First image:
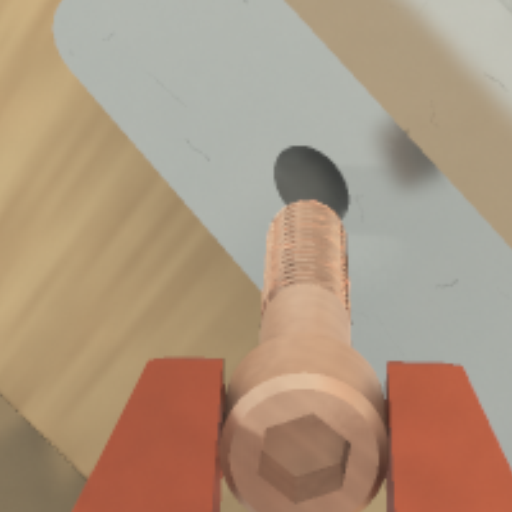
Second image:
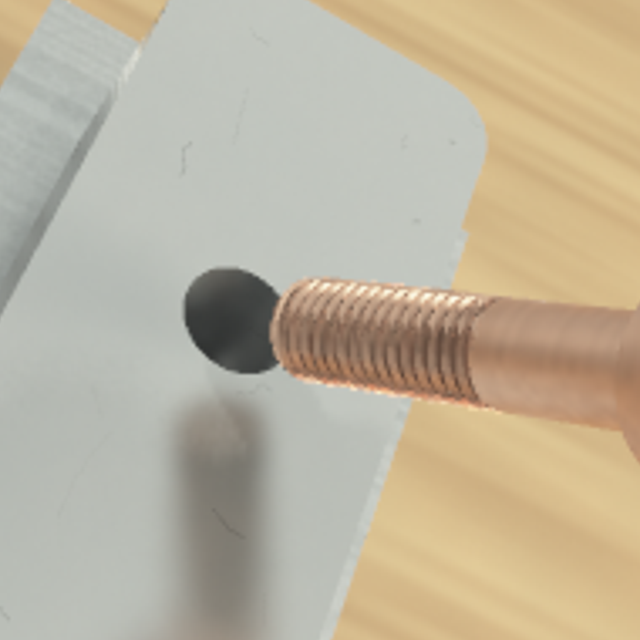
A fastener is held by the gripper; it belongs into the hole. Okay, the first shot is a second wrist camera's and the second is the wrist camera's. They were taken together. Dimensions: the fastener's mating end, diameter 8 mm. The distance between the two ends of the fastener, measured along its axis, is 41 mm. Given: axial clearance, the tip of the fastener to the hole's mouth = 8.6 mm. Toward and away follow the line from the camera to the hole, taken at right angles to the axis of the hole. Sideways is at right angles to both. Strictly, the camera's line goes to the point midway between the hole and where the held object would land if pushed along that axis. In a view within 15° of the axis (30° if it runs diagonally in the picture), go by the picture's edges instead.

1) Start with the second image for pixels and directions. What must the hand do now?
Swing the fastener's rear end 33° left and 10° away from the camera, pivoting on its tip. Move the fastener 4 mm left and 3 mm away from the camera. Then slide it straight in.
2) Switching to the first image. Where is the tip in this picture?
(306, 236)
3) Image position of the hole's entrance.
(310, 186)
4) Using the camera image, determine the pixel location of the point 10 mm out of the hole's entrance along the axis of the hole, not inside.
(257, 232)
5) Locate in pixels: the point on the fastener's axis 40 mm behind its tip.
(304, 450)
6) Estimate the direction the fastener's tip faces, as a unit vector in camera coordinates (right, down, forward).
[0.02, -0.15, 0.99]
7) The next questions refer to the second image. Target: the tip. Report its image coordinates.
(307, 328)
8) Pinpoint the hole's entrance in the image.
(238, 319)
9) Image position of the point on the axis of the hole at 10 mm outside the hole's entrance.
(289, 260)
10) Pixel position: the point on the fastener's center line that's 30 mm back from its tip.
(627, 370)
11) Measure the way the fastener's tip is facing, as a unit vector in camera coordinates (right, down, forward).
[-0.64, 0.00, 0.77]
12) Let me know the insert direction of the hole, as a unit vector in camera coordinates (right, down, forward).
[-0.38, 0.53, 0.76]
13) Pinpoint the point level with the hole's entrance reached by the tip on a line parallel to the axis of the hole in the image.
(261, 376)
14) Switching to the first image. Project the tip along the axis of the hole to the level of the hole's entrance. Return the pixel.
(351, 195)
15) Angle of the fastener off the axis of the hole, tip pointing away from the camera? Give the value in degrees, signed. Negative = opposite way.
31
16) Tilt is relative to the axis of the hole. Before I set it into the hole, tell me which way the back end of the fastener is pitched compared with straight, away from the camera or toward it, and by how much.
Toward the camera by 31°
